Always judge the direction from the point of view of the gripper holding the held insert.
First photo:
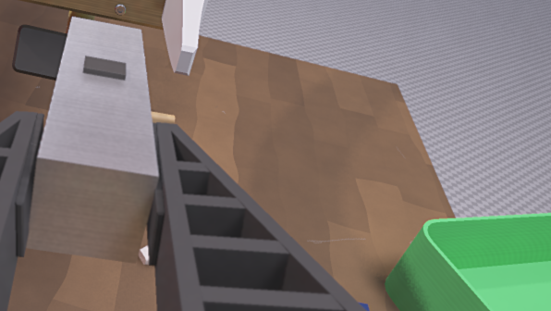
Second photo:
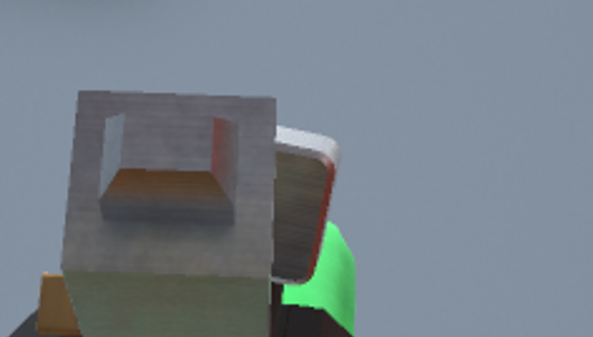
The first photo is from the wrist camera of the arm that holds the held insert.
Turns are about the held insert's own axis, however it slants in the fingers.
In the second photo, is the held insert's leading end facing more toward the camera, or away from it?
Toward
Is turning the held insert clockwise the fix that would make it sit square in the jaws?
No
